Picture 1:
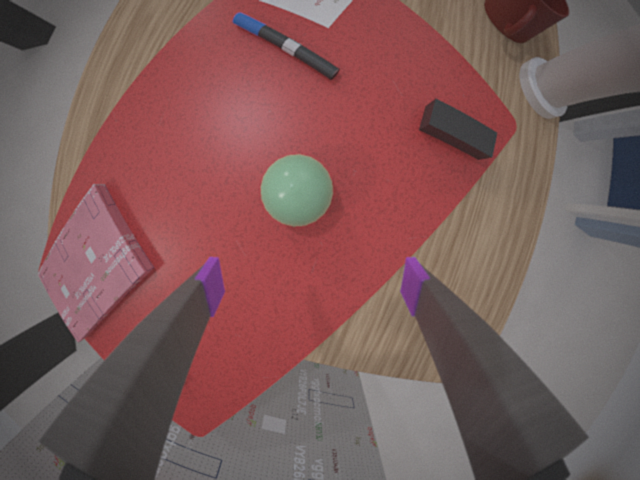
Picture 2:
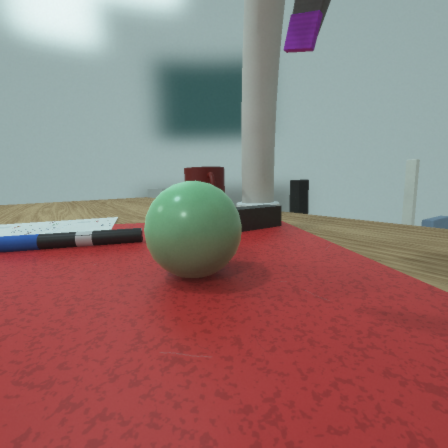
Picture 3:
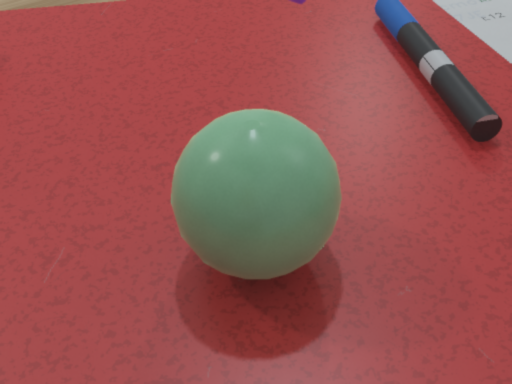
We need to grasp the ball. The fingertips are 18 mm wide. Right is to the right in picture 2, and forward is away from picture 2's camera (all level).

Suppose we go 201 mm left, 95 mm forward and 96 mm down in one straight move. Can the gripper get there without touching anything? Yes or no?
Yes
